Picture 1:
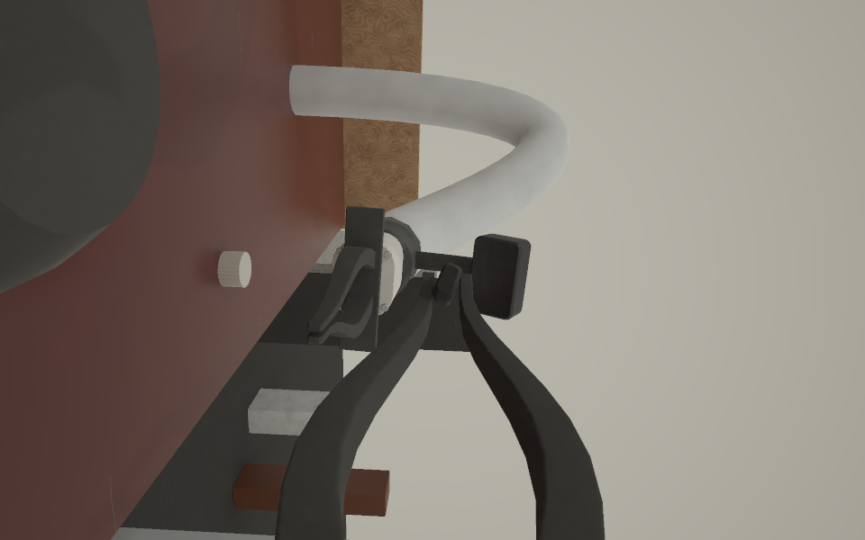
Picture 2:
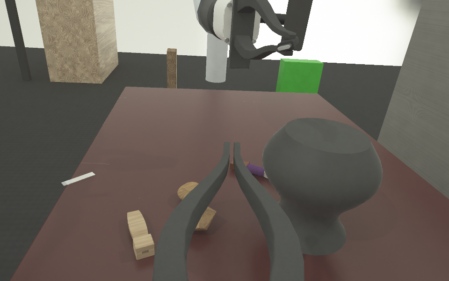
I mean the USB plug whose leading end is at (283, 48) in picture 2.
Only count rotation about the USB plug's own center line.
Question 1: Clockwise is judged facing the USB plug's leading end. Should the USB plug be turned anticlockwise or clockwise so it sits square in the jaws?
Clockwise

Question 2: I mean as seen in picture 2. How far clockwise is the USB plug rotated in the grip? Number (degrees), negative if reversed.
-20.3

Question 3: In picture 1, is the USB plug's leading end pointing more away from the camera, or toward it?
Away
